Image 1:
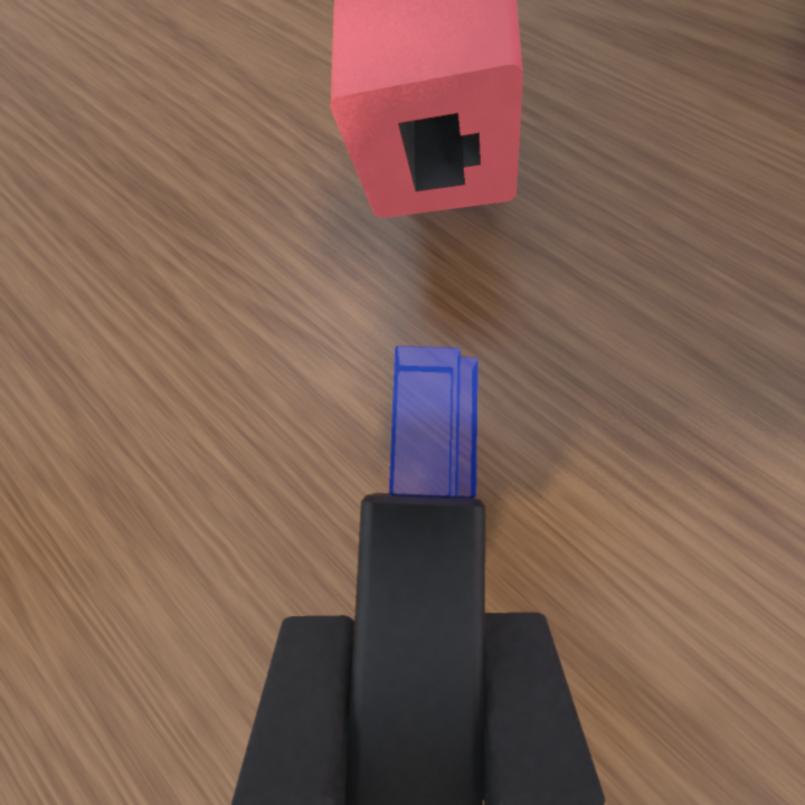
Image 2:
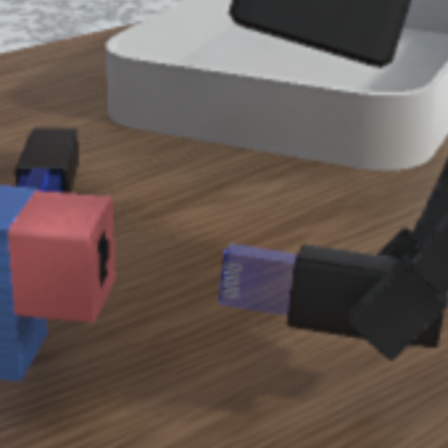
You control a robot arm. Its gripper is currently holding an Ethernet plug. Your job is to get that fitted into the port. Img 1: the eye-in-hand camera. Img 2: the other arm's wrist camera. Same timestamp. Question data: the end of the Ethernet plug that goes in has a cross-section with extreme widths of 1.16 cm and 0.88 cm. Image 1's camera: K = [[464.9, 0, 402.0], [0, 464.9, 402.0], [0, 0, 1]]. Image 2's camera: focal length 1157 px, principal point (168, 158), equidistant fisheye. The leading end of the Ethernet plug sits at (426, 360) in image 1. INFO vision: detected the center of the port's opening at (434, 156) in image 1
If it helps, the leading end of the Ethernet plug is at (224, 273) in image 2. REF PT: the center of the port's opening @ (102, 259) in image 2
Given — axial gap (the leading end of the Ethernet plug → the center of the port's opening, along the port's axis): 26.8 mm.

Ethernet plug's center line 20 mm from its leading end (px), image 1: (420, 543)
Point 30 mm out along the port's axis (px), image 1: (441, 386)
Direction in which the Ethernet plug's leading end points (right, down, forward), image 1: [0.04, -0.98, 0.17]
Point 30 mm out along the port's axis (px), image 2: (240, 270)
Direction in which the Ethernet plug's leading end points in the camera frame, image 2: [-0.97, -0.14, 0.21]
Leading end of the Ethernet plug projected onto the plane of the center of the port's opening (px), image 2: (100, 263)
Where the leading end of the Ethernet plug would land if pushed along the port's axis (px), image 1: (421, 159)

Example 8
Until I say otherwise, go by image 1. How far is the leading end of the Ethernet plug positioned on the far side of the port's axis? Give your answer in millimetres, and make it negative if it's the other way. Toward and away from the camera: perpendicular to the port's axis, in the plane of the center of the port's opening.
0.4

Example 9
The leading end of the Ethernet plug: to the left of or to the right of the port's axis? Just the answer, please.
Left

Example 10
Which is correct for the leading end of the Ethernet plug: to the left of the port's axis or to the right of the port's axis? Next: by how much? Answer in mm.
1.6 mm left

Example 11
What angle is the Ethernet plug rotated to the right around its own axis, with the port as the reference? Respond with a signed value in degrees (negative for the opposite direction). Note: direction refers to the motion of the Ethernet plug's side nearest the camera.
10

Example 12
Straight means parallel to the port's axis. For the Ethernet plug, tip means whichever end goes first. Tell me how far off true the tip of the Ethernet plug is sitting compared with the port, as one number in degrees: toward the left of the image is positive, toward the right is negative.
-3°

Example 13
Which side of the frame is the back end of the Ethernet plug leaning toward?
Left

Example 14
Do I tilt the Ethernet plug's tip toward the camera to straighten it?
No.

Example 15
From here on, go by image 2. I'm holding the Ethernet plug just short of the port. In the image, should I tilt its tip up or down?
Down

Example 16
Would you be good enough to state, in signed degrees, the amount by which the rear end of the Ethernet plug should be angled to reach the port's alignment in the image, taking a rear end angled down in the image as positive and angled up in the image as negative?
-5°
